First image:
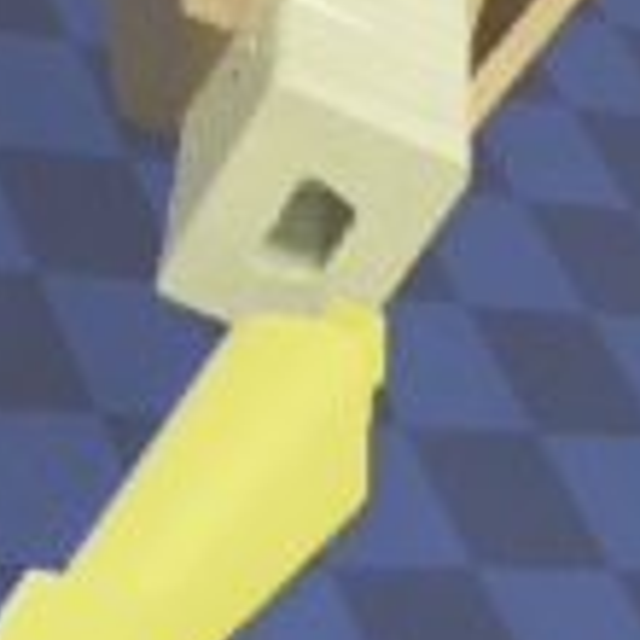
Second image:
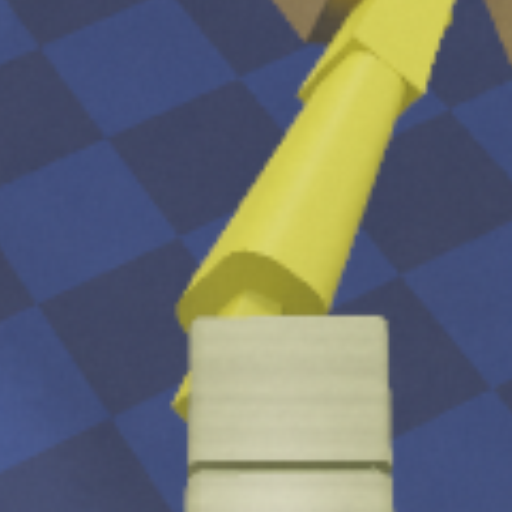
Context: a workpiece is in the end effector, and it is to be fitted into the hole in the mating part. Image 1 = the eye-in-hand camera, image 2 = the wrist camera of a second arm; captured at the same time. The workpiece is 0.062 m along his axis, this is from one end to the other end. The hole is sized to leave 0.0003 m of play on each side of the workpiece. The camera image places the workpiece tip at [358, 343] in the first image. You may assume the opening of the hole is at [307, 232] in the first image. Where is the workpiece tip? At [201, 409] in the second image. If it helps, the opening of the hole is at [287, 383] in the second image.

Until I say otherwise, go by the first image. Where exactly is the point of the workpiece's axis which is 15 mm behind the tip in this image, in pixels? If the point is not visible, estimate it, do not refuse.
[242, 482]
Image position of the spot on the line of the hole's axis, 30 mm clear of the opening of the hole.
[278, 606]
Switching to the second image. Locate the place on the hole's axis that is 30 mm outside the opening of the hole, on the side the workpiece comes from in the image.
[286, 15]
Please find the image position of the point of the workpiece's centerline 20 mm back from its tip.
[308, 194]
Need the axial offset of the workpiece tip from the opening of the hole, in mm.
1 mm
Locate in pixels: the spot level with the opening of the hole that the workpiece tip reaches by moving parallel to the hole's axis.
[201, 420]
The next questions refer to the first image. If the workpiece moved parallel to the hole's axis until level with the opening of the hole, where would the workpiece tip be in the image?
[358, 333]
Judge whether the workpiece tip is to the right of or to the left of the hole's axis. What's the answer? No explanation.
Right
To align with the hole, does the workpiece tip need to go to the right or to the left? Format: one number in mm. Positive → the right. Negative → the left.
-3
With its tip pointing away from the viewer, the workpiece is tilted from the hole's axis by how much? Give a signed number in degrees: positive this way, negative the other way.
+5
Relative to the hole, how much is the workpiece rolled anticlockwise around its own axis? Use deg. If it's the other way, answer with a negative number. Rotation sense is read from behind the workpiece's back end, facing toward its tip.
+31
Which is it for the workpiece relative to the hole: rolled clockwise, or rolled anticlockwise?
Anticlockwise
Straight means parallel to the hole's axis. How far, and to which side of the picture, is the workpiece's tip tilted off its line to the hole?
21° to the right
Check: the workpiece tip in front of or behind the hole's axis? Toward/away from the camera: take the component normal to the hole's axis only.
Behind
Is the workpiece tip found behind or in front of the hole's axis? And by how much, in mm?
Behind, 6 mm
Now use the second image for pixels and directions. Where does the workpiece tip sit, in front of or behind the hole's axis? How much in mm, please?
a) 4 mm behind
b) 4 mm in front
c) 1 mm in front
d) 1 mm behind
a
